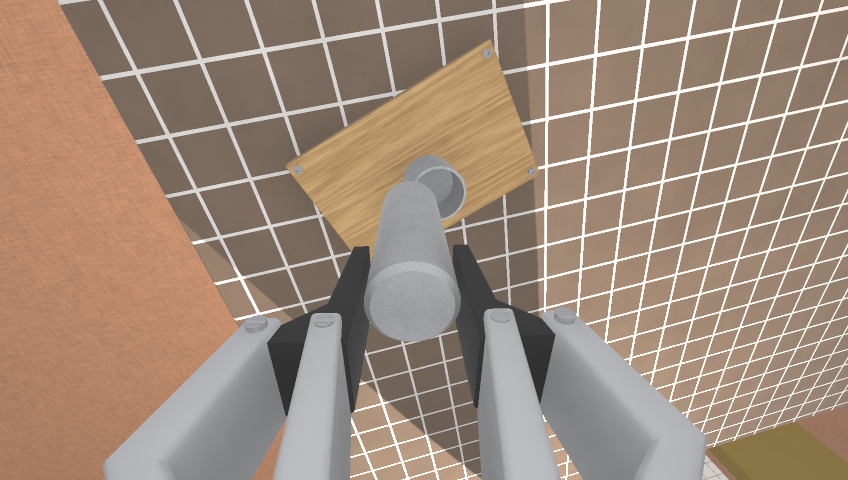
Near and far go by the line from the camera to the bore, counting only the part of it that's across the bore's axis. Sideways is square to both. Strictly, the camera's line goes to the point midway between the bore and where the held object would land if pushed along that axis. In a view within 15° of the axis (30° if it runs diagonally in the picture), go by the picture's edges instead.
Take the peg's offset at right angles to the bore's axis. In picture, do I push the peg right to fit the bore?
Yes
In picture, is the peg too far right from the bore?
No
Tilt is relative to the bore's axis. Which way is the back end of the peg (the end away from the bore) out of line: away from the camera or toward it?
Toward it
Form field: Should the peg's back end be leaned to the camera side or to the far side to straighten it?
The back end should be leaned 4° to the far side.
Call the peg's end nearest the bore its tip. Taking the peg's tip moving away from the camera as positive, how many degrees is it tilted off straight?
4°
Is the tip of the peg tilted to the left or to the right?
The tip is tilted to the right.
